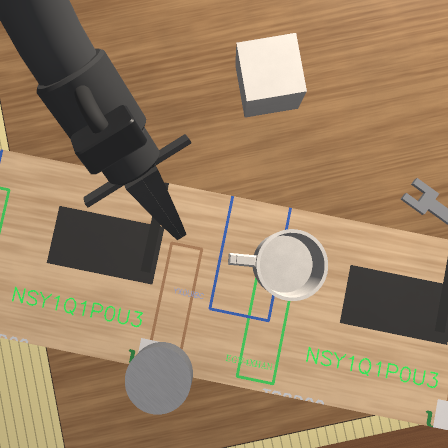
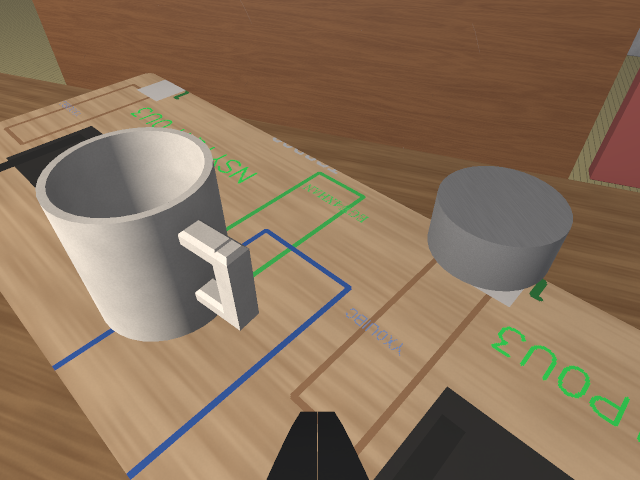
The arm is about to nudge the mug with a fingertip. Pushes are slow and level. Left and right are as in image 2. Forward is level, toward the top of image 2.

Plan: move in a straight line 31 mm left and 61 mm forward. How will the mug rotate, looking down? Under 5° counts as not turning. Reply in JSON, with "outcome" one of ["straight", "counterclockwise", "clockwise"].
{"outcome": "counterclockwise"}
